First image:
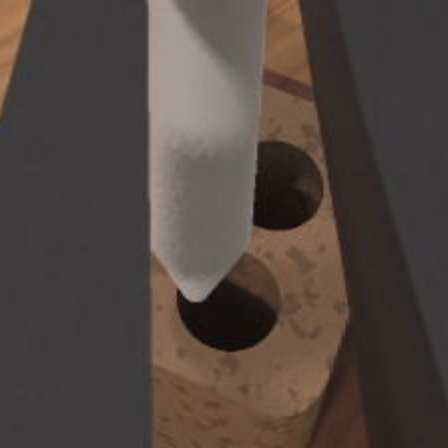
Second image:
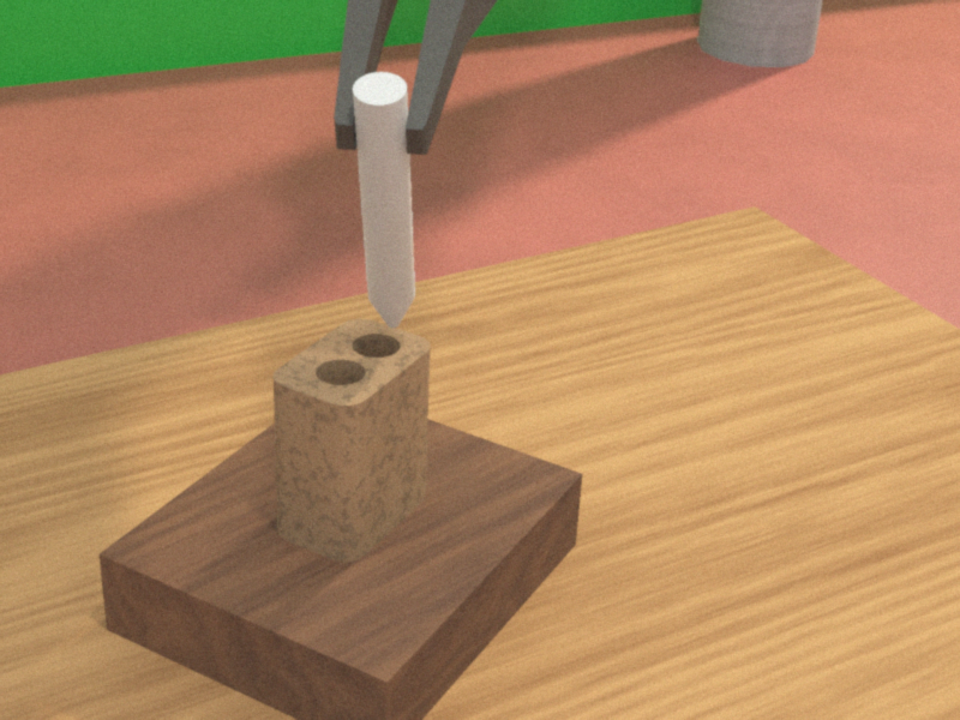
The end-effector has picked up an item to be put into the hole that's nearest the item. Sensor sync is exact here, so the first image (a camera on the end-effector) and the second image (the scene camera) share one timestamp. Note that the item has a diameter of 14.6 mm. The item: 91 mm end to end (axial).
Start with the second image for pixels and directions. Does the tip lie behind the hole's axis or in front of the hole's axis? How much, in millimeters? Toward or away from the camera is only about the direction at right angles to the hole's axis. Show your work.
The second image: tip at (393, 324), hole at (376, 345)
The first image: tip at (195, 291), hole at (228, 298)
Let g be the gap along the axis, d the offset away from the second image's camera, and s the offset to the right in the second image
s ≈ 5.2 mm
In the second image it looks 6.8 mm out along the axis: 0.87 g + 0.5 d = 6.8
In the first image it looks 0.3 mm out along the axis: 0.36 g - 0.89 d - 0.27 s = 0.3
Solving: g = 7.2 mm, d = 1.0 mm
So: behind, 1.0 mm
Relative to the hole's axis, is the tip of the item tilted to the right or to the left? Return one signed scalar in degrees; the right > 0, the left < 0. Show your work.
Tip at (393, 324)
50 mm back along its center line: (386, 203)
If it were straight, that would be at (395, 176)
The difference has a component of 9.2 px to the left
At about 3.42 px/mm, that's 9.2 / 3.42 = 2.7 mm
Its top leans asin(2.7 / 50) = 3° that way, so its tip points to the right
So: 3
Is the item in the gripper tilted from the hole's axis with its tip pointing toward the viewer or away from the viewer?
away
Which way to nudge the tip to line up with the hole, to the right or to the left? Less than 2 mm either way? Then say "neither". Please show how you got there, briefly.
Tip at (393, 324), hole at (376, 345)
Gap along the axis ≈ 7.3 mm
Pushed straight in, it lands at (392, 344)
Its miss has a component of 16.6 px to the right
Scale that way ≈ 3.17 px/mm
Offset = 16.6 / 3.17 = 5.2 mm
So: left
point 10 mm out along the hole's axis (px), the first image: (231, 271)
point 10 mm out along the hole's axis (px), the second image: (376, 317)
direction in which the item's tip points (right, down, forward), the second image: [0.00, 0.68, 0.73]
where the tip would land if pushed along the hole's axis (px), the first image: (194, 310)
